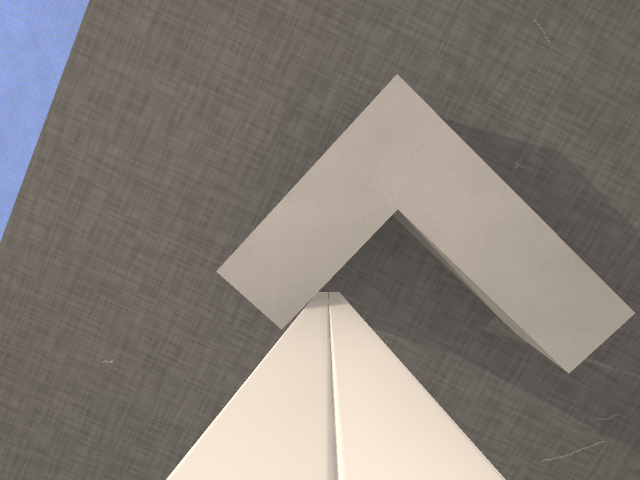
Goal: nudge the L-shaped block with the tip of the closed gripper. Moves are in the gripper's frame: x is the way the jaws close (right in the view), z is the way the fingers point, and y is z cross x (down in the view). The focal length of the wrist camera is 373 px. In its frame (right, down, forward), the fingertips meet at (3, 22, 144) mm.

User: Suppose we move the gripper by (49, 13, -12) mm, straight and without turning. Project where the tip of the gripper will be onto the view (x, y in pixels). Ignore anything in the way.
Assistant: (461, 342)

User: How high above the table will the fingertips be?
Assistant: 22 mm

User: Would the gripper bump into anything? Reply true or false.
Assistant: false

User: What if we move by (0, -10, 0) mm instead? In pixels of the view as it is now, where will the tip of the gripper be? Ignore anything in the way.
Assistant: (328, 271)

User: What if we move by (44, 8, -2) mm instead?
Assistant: (441, 316)

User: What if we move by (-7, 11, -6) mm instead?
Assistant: (310, 328)

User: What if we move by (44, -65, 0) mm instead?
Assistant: (459, 120)
